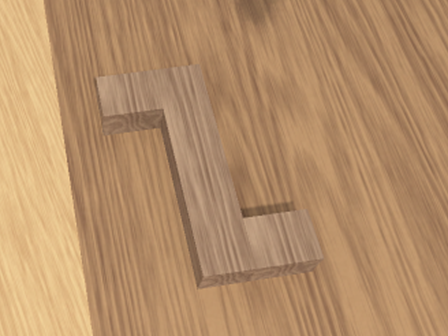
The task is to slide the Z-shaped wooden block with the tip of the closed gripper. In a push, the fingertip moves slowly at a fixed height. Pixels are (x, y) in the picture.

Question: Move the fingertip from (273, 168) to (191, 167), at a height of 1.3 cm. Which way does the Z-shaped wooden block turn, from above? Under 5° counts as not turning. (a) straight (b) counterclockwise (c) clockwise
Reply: a
